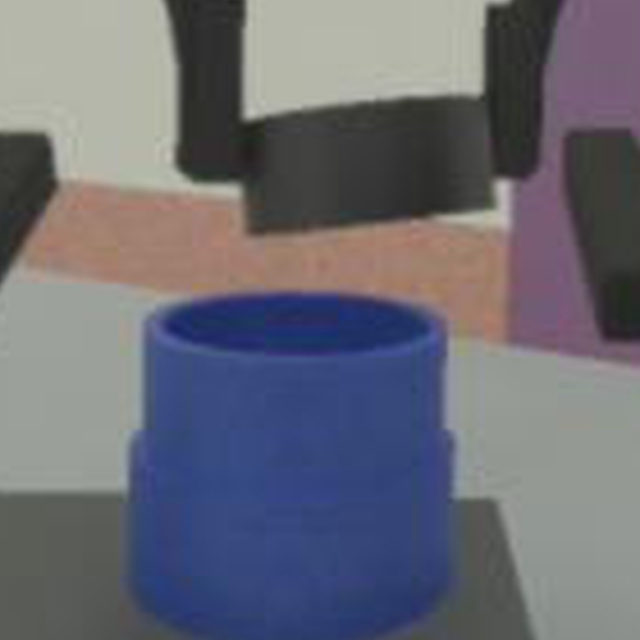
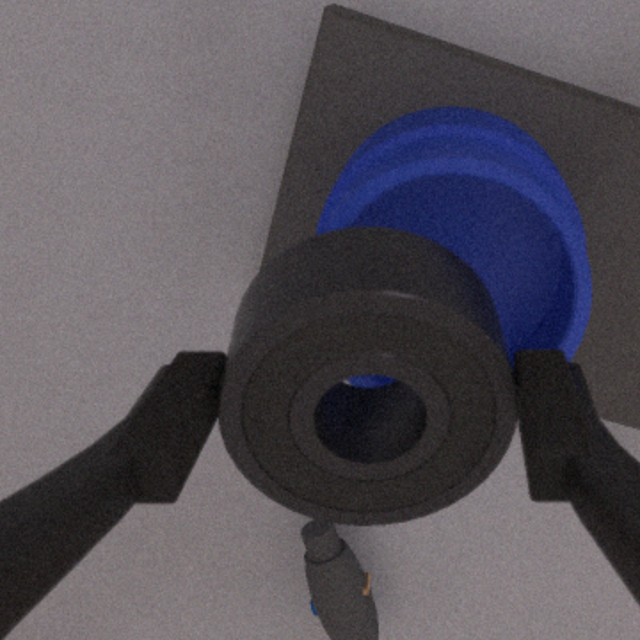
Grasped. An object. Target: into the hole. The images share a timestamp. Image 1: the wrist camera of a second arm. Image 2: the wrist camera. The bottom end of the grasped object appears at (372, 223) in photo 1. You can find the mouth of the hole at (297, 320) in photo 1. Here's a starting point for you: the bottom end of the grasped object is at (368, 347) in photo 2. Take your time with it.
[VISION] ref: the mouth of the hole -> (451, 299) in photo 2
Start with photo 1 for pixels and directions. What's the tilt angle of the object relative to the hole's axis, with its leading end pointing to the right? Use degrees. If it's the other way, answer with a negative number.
8
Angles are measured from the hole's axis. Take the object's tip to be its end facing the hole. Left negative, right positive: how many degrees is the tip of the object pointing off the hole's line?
8°
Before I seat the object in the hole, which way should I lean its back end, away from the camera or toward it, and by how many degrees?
Toward the camera, by 9 degrees.
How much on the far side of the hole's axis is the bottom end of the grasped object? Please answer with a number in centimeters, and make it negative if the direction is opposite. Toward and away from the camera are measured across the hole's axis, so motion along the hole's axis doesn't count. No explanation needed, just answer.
0.6
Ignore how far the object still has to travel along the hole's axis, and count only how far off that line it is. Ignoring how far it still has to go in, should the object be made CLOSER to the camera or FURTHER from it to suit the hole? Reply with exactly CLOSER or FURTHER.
CLOSER
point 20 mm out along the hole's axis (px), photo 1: (299, 199)
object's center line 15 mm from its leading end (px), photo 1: (362, 135)
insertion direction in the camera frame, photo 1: [-0.03, 1.00, 0.08]
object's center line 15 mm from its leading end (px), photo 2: (370, 404)
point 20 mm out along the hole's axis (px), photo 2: (451, 344)
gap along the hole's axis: 1.5 cm
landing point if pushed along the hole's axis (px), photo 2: (375, 312)
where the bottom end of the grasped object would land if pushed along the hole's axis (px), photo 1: (369, 313)
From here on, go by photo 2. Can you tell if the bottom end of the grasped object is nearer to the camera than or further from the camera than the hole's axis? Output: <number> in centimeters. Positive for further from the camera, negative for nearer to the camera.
0.4
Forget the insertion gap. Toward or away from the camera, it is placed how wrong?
Too far away from the camera
